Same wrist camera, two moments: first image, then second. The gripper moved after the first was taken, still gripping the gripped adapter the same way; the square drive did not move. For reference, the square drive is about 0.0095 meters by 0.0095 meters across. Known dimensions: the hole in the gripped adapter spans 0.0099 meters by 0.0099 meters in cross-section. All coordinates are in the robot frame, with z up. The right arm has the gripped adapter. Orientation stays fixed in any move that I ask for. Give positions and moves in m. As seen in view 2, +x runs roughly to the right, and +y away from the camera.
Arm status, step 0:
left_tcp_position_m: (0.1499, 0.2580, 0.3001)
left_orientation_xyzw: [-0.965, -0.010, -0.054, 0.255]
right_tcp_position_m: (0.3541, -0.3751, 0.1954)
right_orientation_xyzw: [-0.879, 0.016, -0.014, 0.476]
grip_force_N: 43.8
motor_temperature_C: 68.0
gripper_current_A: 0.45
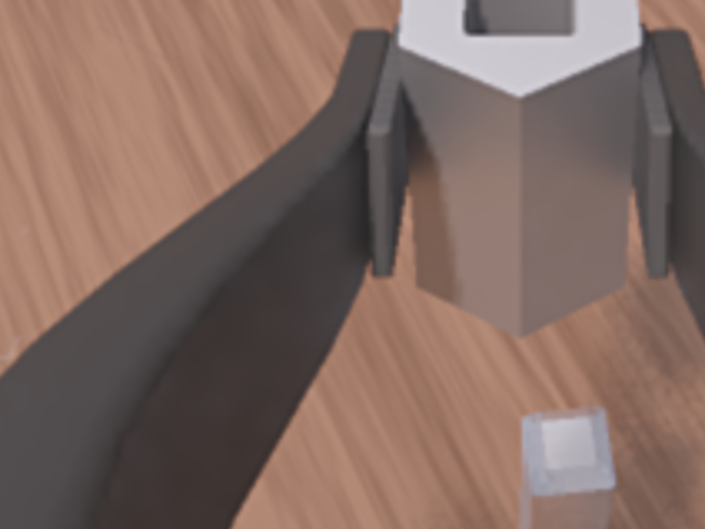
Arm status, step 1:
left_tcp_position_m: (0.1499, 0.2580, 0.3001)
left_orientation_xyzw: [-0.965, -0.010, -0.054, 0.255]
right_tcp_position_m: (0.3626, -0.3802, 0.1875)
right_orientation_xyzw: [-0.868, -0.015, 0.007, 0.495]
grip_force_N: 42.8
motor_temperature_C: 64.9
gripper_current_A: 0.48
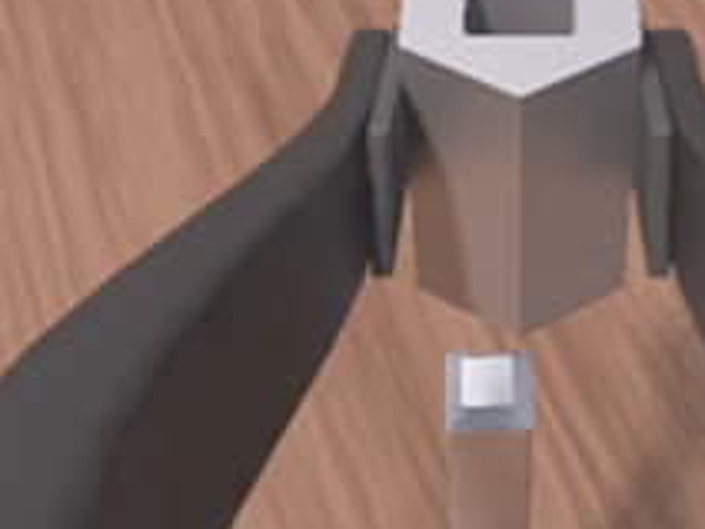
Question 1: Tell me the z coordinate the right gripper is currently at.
0.1875 m

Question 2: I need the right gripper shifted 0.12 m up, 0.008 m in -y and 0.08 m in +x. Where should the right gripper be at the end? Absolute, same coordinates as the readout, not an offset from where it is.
(0.4426, -0.3882, 0.3075)
